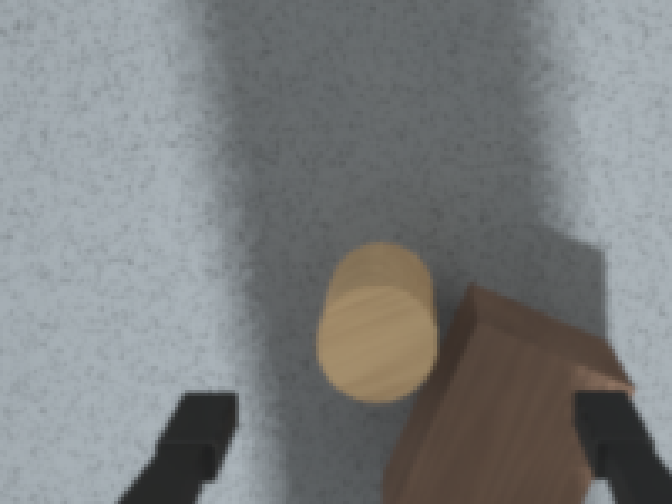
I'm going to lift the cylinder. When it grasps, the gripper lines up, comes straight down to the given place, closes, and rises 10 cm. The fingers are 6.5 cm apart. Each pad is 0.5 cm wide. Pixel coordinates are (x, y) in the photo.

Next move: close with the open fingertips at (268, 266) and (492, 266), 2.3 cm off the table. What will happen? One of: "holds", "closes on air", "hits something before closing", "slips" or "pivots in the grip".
slips
